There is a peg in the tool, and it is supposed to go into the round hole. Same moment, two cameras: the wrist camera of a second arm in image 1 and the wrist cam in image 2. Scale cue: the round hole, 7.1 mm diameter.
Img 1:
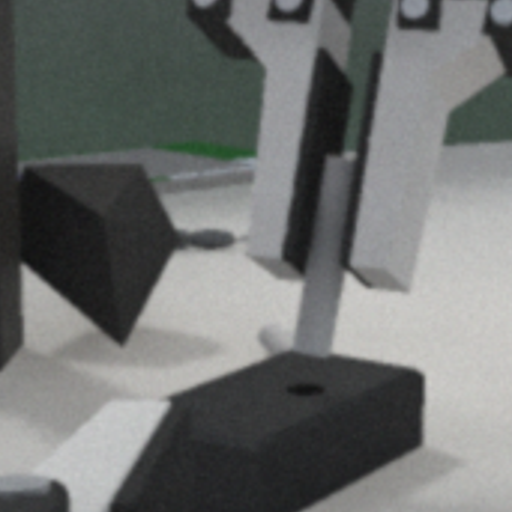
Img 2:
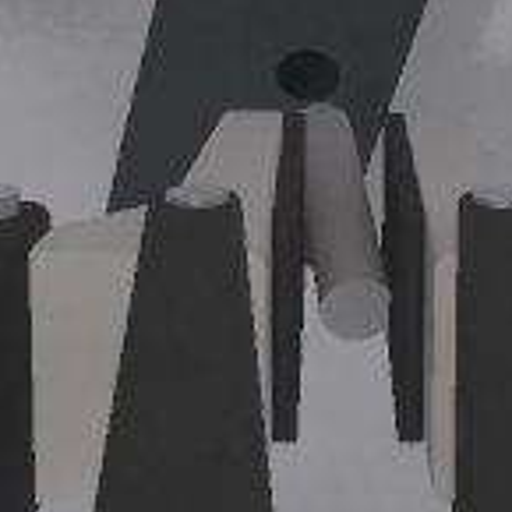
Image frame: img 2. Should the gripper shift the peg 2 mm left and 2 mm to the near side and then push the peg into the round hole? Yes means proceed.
No. Swing the peg's rear end 7° left and 9° to the far side, pivoting on its tip. Then make that move, and push it straight in.
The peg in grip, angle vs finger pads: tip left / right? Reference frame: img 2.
left
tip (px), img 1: (310, 352)
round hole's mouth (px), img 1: (305, 389)
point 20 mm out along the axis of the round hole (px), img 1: (306, 276)
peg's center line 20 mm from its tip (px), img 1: (332, 237)
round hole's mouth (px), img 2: (307, 75)
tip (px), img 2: (320, 130)
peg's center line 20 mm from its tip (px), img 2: (340, 229)
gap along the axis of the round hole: 7 mm
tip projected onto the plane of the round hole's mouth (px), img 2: (322, 90)
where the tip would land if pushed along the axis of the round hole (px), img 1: (310, 393)
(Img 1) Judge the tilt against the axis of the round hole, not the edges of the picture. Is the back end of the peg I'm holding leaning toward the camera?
No.
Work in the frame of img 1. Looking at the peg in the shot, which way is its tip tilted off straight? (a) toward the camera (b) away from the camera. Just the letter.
a
